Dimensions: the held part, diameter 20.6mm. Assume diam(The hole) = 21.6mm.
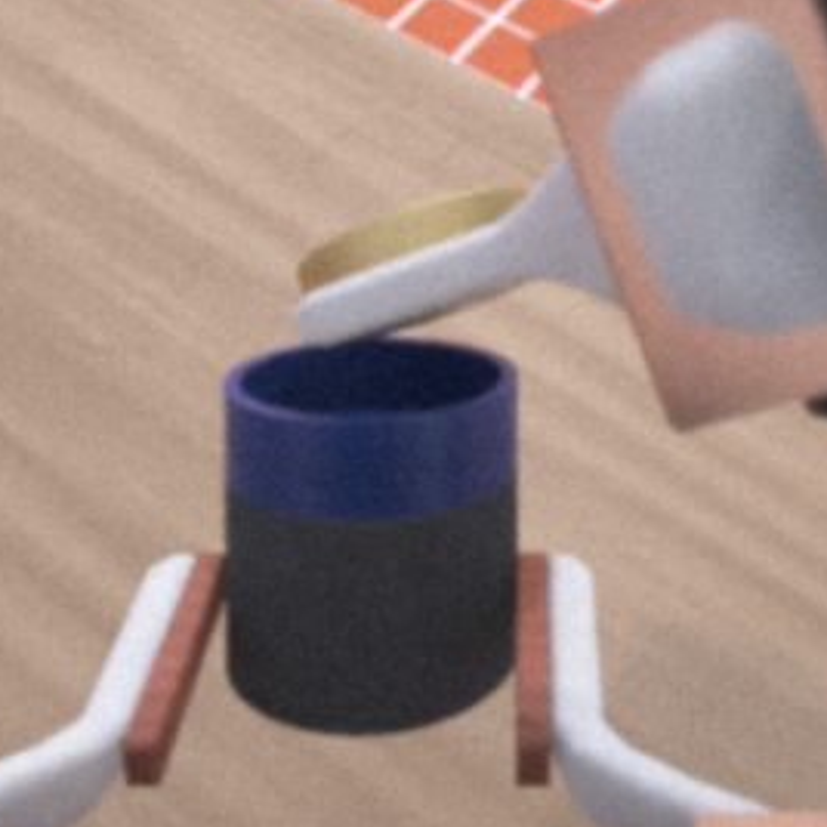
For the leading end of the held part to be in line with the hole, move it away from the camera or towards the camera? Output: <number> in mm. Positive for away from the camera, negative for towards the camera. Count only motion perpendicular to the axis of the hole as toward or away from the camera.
-0.9

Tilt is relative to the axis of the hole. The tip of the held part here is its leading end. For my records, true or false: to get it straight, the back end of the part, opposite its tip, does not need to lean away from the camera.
True

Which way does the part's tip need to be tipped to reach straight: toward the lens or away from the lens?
Away from the lens, by 23°.
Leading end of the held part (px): [436, 302]
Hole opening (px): [372, 374]
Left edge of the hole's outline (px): [239, 378]
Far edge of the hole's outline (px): [375, 340]
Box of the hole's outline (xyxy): [239, 340, 502, 417]
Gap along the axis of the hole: 5.7 mm
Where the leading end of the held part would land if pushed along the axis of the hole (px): [436, 369]
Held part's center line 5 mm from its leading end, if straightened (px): [436, 243]
